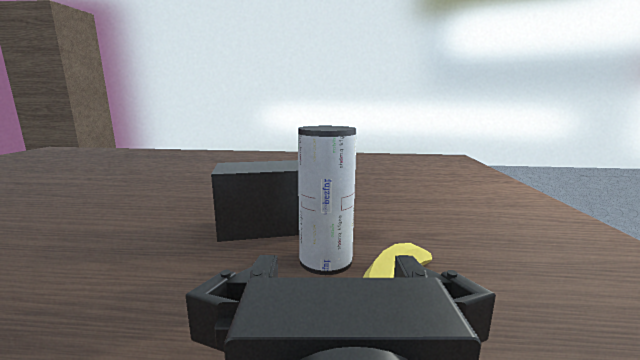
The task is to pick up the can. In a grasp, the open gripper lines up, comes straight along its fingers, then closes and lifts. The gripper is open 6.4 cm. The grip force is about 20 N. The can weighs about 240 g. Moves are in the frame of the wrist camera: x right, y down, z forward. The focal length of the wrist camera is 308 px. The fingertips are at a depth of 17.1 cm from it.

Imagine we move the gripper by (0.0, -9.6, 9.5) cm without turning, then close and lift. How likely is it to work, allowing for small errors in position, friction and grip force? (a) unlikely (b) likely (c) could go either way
c

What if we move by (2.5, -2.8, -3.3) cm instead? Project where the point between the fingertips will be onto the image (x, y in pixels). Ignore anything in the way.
(394, 231)

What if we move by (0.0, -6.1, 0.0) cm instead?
(335, 163)

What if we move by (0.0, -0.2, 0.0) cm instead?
(335, 268)

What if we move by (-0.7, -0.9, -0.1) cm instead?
(323, 257)
